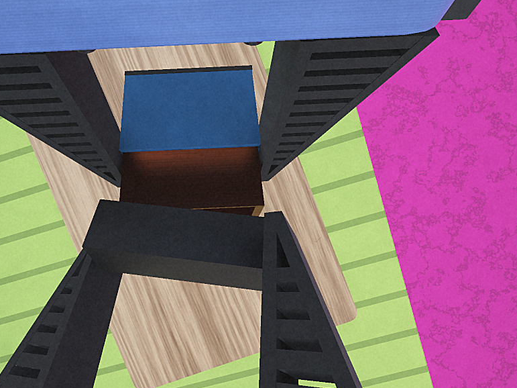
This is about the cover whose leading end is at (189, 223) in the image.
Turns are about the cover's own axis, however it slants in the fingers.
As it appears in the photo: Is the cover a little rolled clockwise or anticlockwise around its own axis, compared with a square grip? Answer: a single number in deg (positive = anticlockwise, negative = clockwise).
-26
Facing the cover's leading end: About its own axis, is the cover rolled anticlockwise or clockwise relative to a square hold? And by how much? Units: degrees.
anticlockwise, 26°
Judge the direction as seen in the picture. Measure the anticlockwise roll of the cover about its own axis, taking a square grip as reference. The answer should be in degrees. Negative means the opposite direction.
-26
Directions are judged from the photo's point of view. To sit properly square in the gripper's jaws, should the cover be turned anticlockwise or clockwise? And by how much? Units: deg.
anticlockwise, 26°
